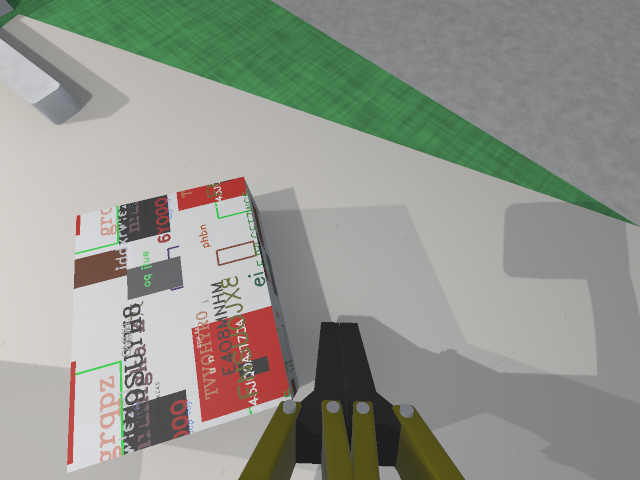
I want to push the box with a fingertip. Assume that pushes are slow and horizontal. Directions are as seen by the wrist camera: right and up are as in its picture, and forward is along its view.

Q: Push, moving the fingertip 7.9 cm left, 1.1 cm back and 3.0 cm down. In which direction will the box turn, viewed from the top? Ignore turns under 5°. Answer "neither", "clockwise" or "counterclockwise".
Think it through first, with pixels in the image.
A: The push goes from [338, 337] to [186, 402].
In the image, it goes mostly left.
The center of mass is at [191, 304]. Projected to the push's height, it's at [197, 306].
The push's line passes below the center of mass.
Pushing left, below the center of mass, turns it clockwise.
Answer: clockwise

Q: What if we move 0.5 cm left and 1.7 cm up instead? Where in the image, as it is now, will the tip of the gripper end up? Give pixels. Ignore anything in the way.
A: [329, 306]
